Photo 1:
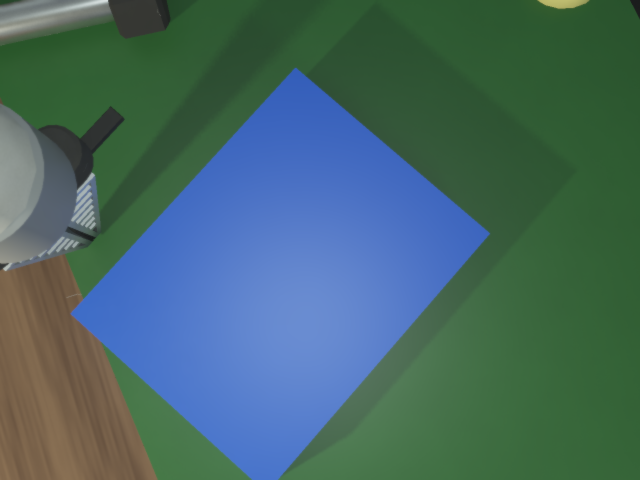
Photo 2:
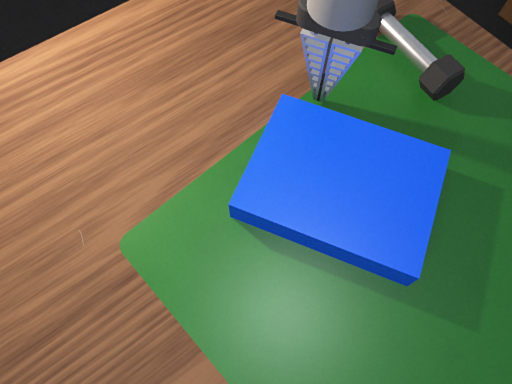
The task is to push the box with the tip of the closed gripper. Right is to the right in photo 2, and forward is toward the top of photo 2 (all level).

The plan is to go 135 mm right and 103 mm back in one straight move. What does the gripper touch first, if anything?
The box
